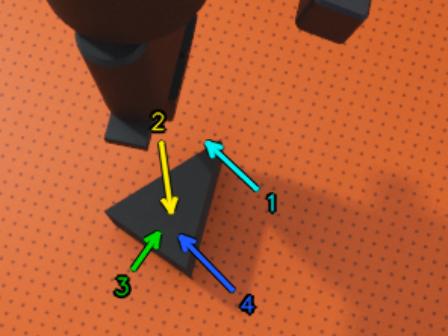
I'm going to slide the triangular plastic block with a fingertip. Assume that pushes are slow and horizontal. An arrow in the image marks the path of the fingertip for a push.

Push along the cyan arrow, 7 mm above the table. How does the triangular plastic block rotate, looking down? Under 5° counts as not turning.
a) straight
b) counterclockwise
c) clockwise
b
